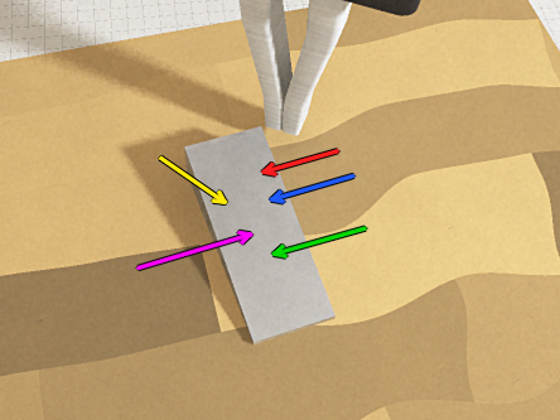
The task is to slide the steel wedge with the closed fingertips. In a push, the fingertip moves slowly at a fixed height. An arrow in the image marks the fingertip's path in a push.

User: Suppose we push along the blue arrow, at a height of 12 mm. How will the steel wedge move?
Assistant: It slides along with almost no turn.
